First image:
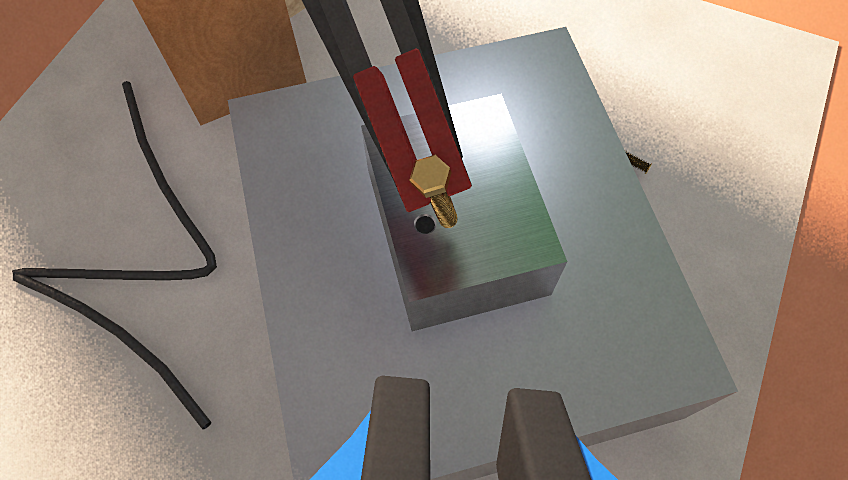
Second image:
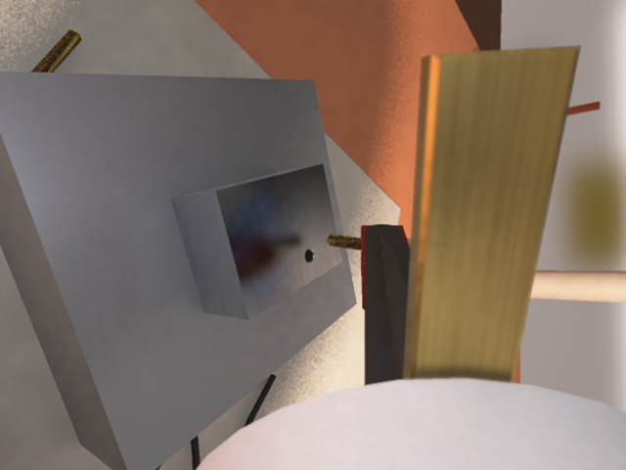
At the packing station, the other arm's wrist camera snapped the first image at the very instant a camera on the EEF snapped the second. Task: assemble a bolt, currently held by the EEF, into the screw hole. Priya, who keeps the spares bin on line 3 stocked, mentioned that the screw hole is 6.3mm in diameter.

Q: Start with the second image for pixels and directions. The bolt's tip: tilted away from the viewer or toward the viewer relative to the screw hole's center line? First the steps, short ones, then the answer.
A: If it were straight, the bolt would be seen about 54° from end-on
It's seen about 63° from end-on
Its rear end leans 63 - 54 = 9° away from the viewer, so its tip points toward the viewer
Final answer: toward
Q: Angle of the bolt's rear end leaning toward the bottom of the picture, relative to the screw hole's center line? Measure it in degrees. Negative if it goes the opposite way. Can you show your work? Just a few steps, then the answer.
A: Tip at (329,239)
10 mm back along its center line: (349,242)
If it were straight, that would be at (347,239)
The difference has a component of 3.3 px toward the bottom of the picture
At about 2.25 px/mm, that's 3.3 / 2.25 = 1.5 mm
Its rear end leans asin(1.5 / 10) = 9° that way, so its tip points toward the top of the picture
Final answer: 9
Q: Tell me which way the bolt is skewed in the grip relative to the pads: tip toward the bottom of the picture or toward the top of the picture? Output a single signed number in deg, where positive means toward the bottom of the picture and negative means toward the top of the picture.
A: 2
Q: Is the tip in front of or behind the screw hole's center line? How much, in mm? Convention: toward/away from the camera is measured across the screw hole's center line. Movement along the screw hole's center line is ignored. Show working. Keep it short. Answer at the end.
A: The second image: tip at (329,239), screw hole at (309,256)
The first image: tip at (448,219), screw hole at (425,224)
Let g be the gap along the axis, d the offset away from the second image's camera, and s the offset downward in the second image
s ≈ -7.4 mm
In the second image it looks 9.1 mm out along the axis: 0.77 g + 0.63 d + 0.02 s = 9.1
In the first image it looks 1.3 mm out along the axis: 0.45 g - 0.89 d + 0.05 s = 1.3
Solving: g = 9.6 mm, d = 3.0 mm
Final answer: 3.0 mm behind
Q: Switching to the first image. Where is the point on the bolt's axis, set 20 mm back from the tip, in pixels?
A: (439,197)
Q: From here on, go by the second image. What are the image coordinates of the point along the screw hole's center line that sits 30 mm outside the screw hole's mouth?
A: (364,256)
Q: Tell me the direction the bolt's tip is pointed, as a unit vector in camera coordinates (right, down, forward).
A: [-0.86, -0.13, 0.50]
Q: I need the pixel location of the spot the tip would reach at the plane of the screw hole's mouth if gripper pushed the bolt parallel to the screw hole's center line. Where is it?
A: (313,240)
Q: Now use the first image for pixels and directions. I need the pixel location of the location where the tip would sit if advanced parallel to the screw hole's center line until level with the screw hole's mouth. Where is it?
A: (447,232)
